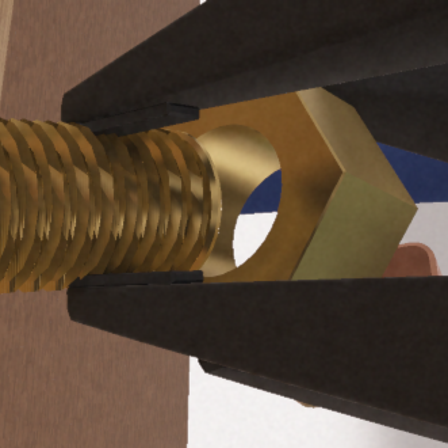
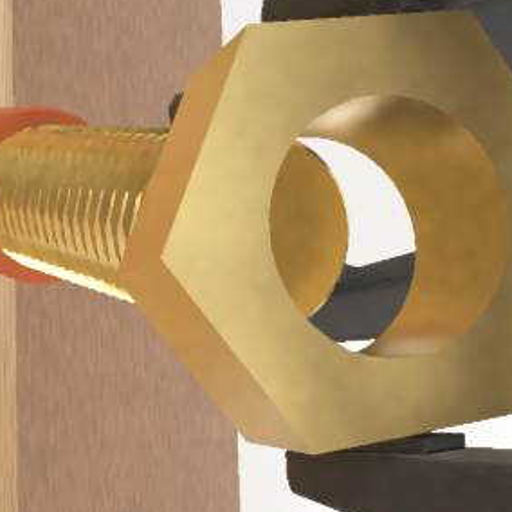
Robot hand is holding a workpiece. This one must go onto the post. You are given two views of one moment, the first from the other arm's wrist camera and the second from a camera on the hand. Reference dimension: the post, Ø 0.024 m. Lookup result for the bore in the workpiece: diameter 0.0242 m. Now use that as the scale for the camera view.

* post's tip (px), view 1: [172, 207]
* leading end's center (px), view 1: [215, 200]
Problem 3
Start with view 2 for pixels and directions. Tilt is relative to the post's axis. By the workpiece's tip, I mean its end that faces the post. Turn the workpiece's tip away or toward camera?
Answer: toward
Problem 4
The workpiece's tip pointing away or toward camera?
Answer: away
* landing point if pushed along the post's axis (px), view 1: [178, 200]
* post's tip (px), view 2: [267, 237]
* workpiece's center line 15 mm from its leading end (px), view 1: [272, 223]
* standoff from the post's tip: 7.4 mm
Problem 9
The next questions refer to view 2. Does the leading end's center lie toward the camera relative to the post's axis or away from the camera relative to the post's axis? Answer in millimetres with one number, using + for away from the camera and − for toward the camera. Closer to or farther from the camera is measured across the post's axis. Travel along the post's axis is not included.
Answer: 1.9
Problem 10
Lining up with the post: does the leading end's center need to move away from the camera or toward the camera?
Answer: toward
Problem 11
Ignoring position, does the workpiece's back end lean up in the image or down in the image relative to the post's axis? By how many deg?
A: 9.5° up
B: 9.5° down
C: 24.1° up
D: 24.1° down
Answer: A
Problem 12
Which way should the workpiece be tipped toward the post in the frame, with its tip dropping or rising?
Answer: rising
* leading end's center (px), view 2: [314, 249]
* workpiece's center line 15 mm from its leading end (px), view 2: [370, 233]
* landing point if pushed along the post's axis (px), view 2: [280, 243]
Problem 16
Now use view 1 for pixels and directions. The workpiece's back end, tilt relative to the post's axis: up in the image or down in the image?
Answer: down
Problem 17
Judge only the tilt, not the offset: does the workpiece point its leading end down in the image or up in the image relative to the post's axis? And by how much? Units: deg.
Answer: 14.1° up
